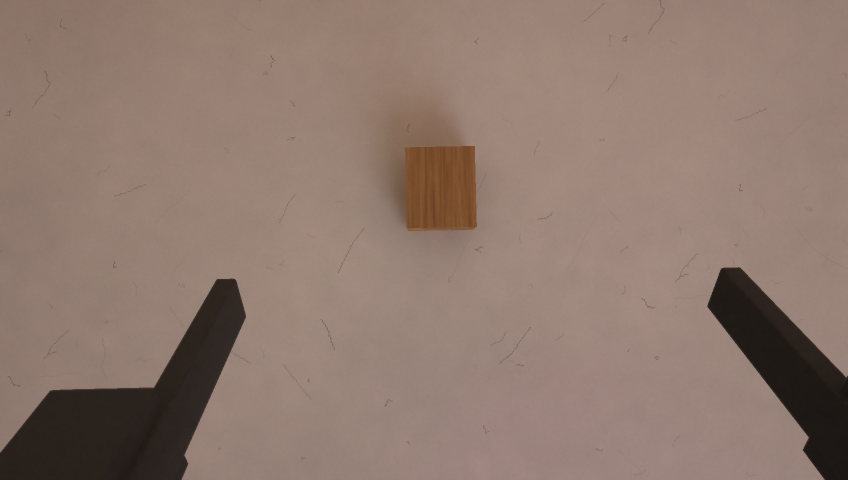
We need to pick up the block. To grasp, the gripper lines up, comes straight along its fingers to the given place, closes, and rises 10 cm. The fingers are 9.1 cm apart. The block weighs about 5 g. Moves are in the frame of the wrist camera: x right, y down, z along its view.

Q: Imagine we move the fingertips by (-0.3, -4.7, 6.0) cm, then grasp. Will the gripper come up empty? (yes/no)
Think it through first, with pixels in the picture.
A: Open fingertips: (302, 126) and (589, 120)
Their height above the table: 1.9 cm
Way in: clear.
Between the pads: nothing. They close 0.4 cm to the side of it.
Answer: yes
